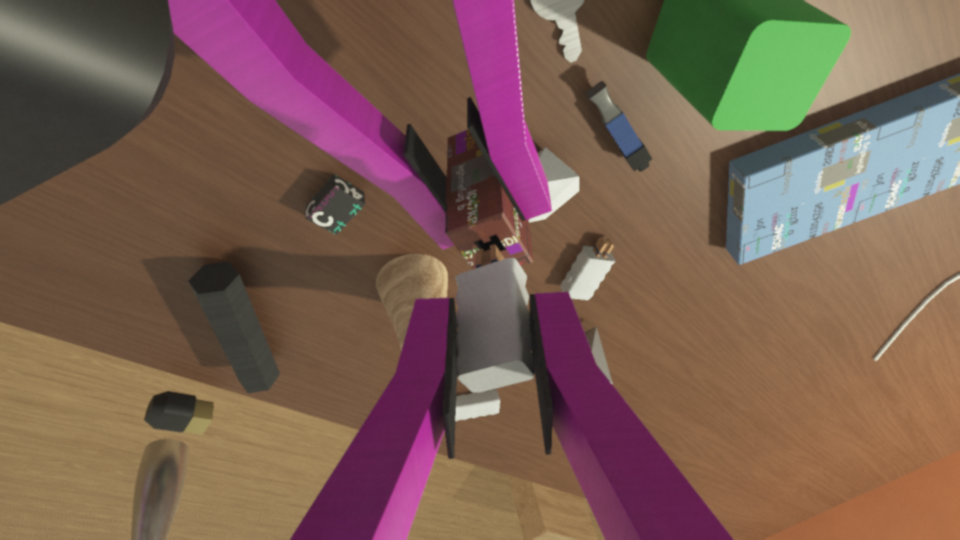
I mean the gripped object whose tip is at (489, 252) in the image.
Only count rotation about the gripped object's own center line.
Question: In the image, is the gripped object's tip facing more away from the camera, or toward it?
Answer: away
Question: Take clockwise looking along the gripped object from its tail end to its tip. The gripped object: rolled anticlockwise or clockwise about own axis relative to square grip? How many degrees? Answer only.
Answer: anticlockwise, 23°
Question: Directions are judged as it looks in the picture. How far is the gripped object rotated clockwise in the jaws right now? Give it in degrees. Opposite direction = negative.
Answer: -23
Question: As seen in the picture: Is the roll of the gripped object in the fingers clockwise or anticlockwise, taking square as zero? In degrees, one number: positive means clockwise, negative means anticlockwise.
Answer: -23
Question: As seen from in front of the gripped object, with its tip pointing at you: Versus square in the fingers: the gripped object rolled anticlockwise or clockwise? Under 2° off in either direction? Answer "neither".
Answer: clockwise
